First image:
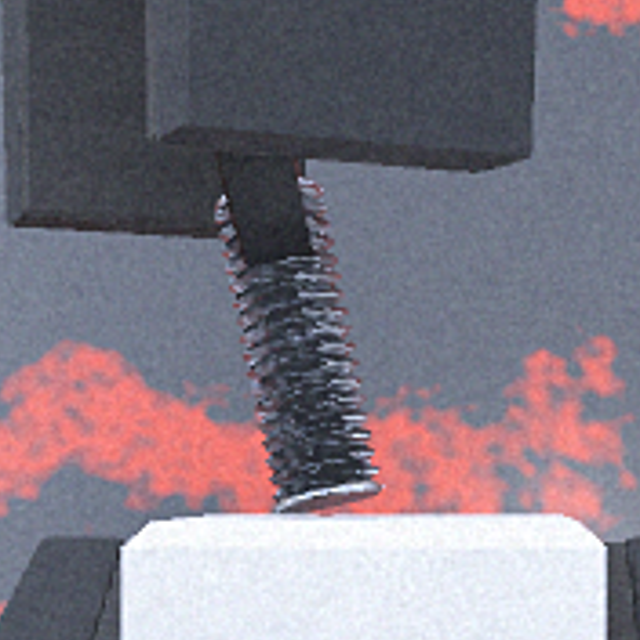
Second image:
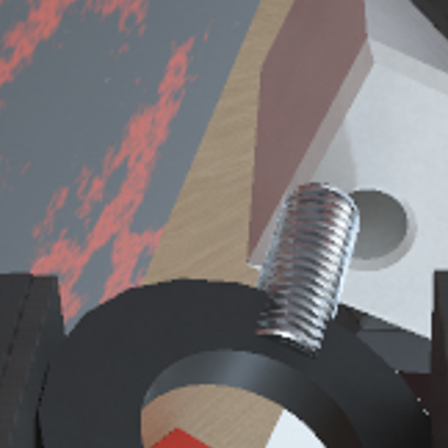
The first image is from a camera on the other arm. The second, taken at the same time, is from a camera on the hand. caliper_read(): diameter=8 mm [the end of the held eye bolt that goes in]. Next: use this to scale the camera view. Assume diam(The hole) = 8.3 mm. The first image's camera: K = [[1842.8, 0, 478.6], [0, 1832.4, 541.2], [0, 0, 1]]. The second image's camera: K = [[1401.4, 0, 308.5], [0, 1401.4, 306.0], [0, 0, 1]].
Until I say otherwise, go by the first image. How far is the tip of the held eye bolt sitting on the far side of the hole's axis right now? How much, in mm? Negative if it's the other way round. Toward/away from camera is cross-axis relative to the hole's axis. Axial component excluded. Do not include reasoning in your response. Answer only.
5

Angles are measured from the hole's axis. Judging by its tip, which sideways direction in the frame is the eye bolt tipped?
Right

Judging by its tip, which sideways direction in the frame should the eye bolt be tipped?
Left

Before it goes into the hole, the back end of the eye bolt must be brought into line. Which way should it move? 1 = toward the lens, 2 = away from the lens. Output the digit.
1

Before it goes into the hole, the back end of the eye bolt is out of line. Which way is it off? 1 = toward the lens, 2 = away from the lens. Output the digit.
2

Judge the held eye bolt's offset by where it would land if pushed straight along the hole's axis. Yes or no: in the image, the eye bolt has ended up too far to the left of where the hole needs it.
No

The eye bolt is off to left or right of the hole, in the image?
Right
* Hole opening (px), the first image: [319, 517]
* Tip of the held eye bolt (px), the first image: [329, 502]
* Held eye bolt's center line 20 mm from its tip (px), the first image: [274, 227]
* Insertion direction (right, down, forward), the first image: [0.00, 1.00, 0.03]
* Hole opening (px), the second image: [367, 229]
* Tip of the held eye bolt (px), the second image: [321, 212]
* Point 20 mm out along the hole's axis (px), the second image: [375, 341]
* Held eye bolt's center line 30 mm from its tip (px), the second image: [257, 425]
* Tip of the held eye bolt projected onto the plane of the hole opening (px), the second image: [321, 207]
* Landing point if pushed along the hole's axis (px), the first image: [329, 516]
